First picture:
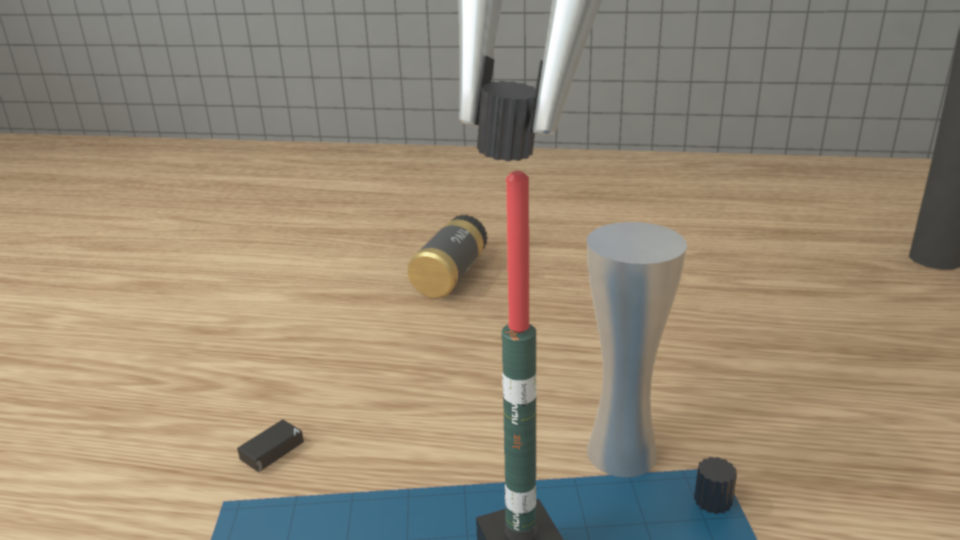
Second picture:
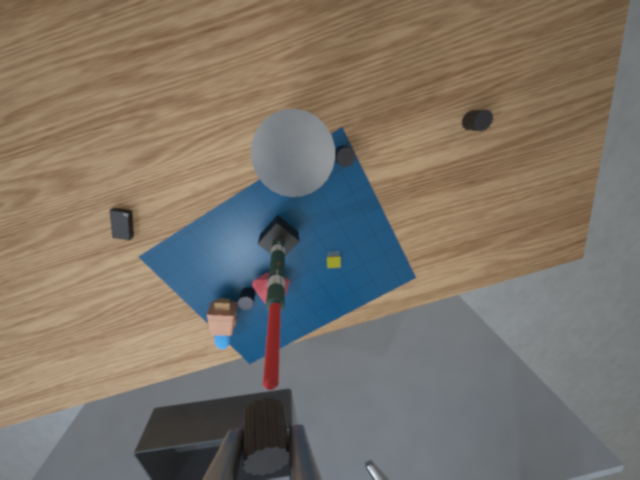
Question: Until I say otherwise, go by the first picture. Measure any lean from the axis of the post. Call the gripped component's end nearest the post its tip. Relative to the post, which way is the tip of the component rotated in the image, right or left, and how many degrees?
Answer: Left, 6 degrees
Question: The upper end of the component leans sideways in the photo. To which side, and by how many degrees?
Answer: Right, 6°
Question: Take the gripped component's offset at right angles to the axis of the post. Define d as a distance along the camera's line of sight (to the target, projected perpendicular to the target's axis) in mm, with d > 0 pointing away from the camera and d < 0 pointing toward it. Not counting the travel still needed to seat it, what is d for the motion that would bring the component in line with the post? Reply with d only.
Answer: 3
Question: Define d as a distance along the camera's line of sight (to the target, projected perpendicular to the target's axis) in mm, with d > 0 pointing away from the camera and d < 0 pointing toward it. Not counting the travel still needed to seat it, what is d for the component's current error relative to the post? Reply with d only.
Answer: -3
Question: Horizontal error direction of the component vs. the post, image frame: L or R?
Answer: L
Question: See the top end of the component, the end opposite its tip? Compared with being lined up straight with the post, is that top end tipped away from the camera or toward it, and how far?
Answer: Toward the camera, 3 degrees.
